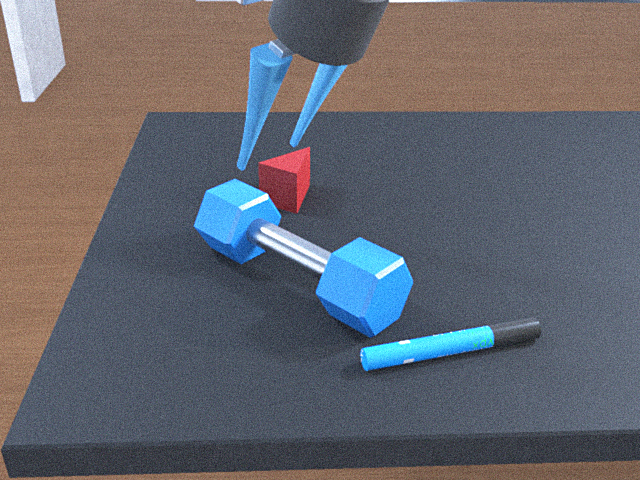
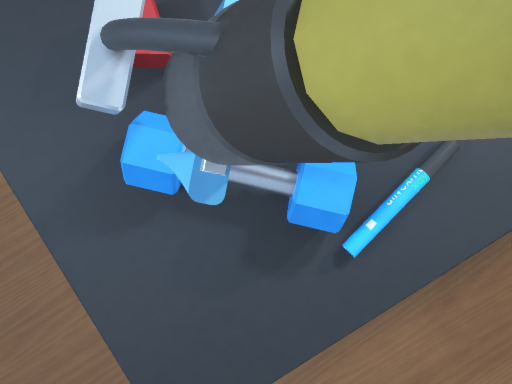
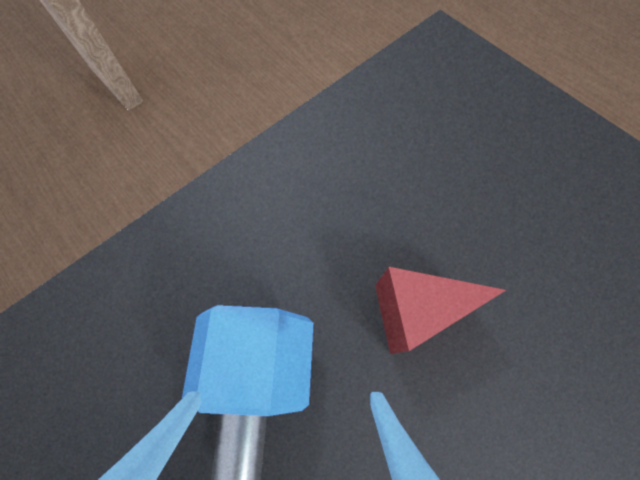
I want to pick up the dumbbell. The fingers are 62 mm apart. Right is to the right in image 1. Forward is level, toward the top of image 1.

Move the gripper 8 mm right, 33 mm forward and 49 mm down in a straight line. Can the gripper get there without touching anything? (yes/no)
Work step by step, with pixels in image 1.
Path of the gripper's tip: [267, 156] to [279, 188]
Height above the table: 89 mm to 41 mm
After 37 mm, a finger hits the dumbbell at [252, 190].
Answer: no
